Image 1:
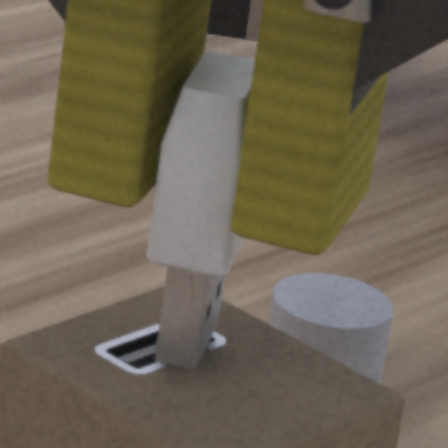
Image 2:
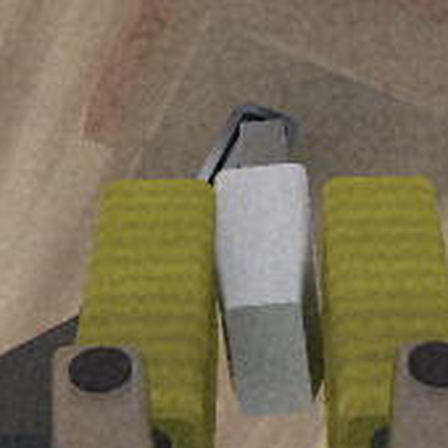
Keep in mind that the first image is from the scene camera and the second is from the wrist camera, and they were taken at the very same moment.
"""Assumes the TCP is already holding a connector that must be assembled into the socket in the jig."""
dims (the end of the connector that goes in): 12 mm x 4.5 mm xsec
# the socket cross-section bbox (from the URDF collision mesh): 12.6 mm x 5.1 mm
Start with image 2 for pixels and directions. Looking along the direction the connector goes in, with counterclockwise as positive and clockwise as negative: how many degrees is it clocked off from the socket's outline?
31°
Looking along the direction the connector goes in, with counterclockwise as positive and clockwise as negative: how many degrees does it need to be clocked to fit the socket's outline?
-31°
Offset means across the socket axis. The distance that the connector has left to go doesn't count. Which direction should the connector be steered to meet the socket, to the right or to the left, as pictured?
It should be steered to the left.
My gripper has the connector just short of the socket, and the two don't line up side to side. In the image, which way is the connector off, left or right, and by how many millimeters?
Right, 2.7 mm
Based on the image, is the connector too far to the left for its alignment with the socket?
No
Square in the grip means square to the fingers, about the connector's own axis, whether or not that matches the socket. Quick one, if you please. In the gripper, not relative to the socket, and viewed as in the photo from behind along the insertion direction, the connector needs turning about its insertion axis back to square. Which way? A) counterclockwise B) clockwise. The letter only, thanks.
B
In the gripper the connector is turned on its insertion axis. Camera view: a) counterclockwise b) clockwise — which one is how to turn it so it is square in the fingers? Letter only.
b
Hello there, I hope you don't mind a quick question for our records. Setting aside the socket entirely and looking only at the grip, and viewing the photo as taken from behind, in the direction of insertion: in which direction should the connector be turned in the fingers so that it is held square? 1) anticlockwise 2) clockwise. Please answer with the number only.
2
